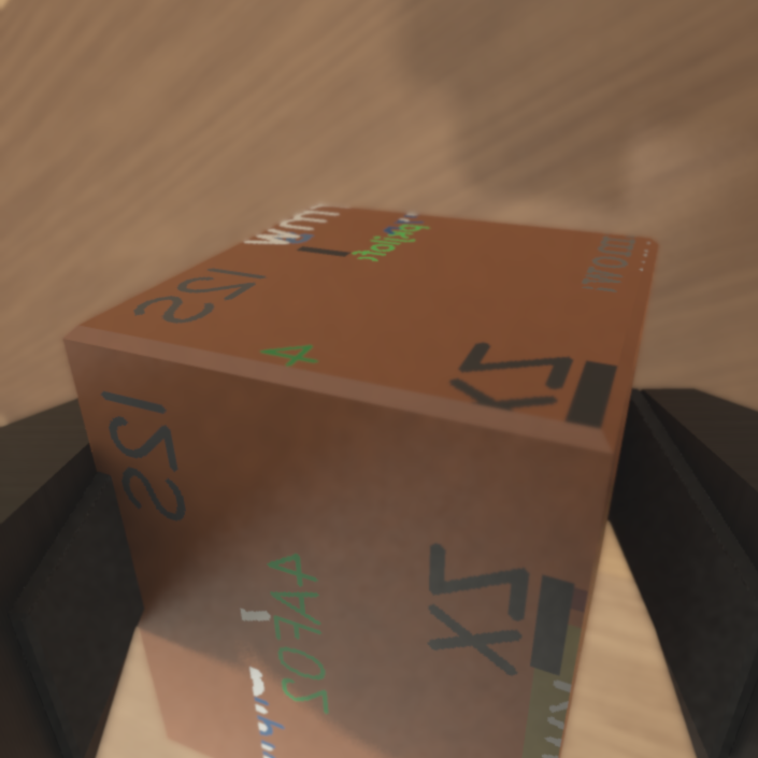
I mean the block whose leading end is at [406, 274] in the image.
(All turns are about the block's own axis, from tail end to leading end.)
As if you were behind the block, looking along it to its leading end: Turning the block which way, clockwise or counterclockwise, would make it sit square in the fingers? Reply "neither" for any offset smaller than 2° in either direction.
clockwise
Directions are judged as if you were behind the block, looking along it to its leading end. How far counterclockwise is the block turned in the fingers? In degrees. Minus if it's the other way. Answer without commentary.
23
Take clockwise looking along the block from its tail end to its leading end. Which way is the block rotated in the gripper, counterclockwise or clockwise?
counterclockwise
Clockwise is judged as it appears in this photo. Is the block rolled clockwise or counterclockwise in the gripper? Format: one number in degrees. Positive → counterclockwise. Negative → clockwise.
-23
